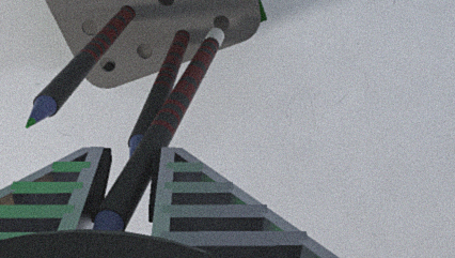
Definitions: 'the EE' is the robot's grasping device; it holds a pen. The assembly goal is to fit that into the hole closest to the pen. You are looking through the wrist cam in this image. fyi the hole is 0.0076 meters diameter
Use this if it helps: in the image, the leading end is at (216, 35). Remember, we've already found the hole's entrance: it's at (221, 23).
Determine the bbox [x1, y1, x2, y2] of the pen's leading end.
[210, 29, 222, 40]
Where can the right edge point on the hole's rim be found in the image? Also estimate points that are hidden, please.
(229, 24)
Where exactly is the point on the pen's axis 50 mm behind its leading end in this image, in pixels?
(191, 78)
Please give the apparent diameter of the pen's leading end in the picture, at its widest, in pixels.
12 px
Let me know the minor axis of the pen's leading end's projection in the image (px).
11 px
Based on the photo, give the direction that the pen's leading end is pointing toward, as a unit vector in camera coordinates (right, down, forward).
[0.16, -0.37, 0.91]
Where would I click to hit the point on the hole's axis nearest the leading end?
(219, 33)
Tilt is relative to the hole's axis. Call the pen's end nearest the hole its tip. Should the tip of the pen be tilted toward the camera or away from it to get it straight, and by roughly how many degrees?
Away from the camera, 2.5°
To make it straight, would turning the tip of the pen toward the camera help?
No
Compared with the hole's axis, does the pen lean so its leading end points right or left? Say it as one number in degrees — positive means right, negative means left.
6.8
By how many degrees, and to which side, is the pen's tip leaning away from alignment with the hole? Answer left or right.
6.8 degrees, right
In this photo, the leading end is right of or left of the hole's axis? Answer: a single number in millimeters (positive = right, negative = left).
-1
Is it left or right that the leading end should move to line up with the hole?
Right
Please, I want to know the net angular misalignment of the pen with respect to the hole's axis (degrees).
7.2°
